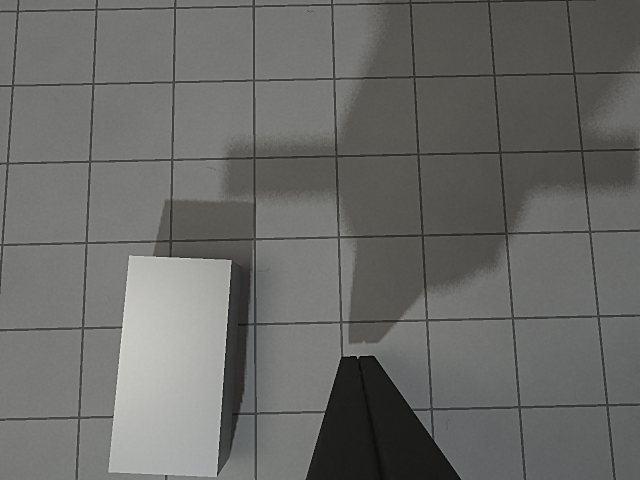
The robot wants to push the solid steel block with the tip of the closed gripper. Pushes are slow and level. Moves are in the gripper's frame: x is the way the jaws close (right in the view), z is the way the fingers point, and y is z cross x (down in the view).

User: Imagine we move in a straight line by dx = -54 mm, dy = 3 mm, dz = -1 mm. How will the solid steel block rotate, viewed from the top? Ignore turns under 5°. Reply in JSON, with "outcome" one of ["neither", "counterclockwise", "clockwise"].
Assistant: {"outcome": "clockwise"}
